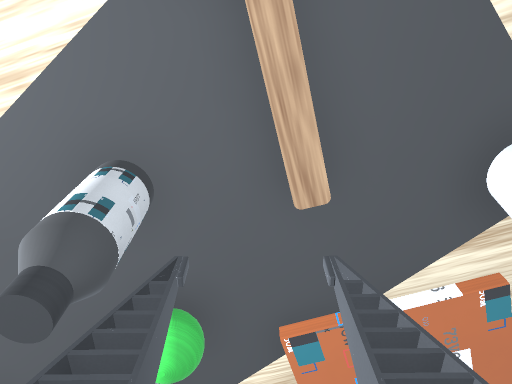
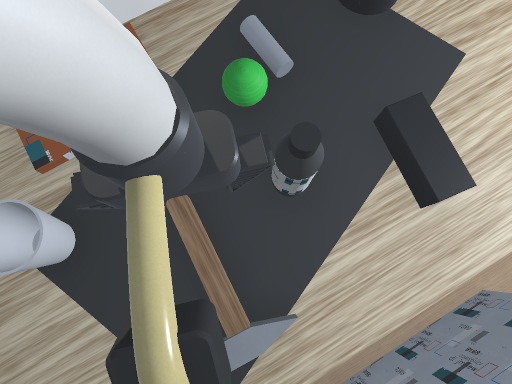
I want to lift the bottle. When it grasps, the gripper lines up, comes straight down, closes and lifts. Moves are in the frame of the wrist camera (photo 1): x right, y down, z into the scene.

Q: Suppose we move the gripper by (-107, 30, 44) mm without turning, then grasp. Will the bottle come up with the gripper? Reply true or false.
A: false

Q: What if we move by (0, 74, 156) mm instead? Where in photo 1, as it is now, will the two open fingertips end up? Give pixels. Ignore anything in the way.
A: (222, 317) and (289, 317)

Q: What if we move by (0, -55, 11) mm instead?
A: (193, 128) and (318, 128)

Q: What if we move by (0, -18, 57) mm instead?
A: (206, 209) and (305, 208)

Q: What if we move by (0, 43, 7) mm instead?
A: (192, 360) and (321, 359)
